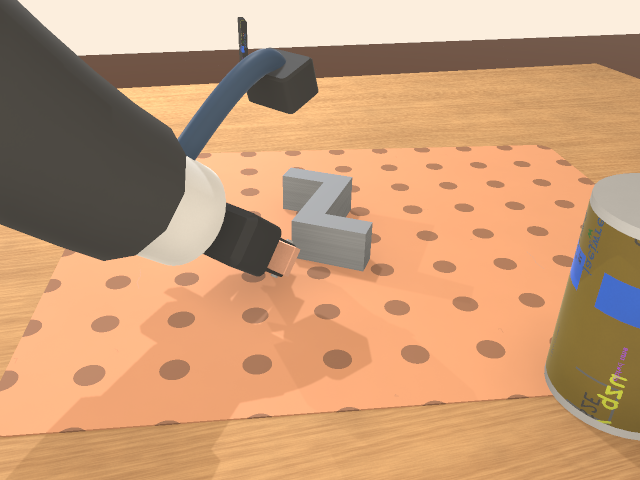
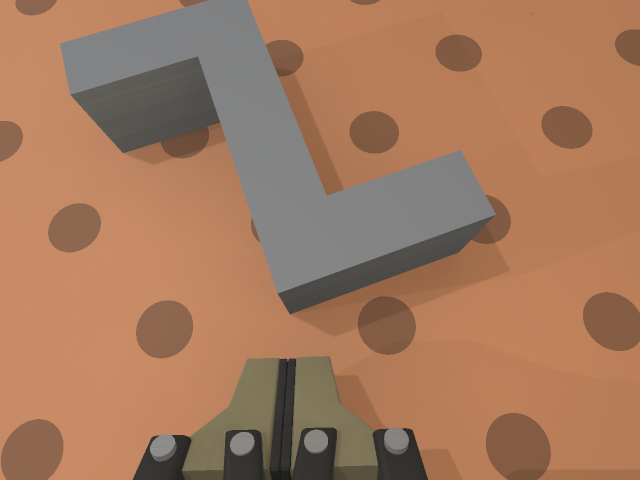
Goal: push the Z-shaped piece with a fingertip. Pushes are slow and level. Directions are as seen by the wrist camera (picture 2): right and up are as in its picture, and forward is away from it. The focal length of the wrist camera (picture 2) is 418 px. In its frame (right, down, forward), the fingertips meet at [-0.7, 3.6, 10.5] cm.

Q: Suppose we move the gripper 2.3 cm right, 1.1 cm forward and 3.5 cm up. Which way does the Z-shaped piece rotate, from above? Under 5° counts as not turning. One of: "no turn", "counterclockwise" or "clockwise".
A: counterclockwise

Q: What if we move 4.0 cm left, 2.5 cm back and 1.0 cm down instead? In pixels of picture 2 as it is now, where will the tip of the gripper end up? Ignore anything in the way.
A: [73, 479]

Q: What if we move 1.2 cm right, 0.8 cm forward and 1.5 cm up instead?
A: [338, 318]
